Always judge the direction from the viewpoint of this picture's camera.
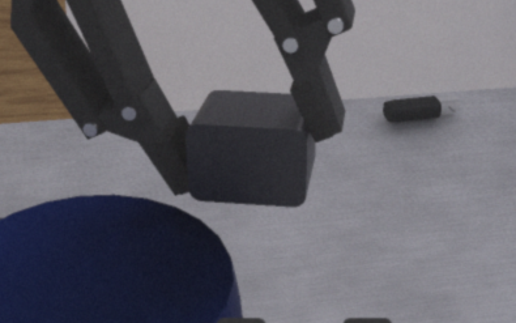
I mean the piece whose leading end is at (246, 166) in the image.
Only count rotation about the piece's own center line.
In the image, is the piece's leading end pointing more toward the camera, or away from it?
Toward

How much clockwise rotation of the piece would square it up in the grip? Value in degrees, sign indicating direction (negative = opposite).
-26
